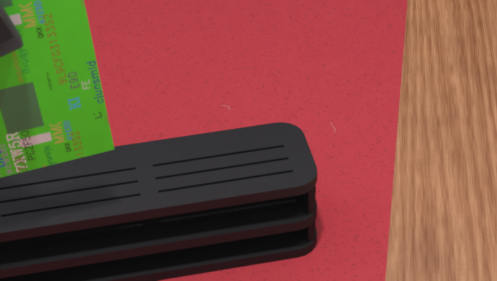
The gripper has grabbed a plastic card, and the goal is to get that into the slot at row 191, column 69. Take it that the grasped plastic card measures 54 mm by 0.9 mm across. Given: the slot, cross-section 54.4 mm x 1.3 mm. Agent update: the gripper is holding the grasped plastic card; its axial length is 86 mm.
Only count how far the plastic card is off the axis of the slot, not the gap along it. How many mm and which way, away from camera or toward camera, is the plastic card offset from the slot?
18.4 mm toward the camera.
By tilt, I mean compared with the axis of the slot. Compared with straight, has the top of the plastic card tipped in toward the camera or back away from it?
It has tipped 4 degrees in toward the camera.
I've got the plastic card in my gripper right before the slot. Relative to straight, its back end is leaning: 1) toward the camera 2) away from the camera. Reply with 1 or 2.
1
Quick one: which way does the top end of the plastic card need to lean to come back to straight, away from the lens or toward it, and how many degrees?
Away from the lens, 4°
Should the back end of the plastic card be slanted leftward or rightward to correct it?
It should be slanted rightward.
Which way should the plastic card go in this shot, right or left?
It should go right.
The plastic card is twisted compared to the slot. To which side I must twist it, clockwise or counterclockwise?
Clockwise
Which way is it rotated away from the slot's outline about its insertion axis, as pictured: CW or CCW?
CCW
